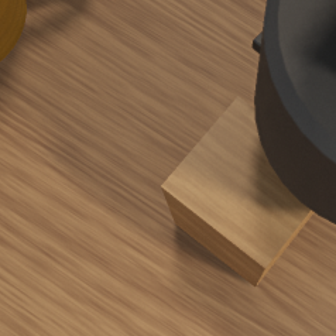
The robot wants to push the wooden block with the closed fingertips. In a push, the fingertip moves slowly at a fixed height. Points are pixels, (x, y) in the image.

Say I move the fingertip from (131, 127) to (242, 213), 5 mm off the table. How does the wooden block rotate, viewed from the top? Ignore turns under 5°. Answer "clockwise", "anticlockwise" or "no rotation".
no rotation
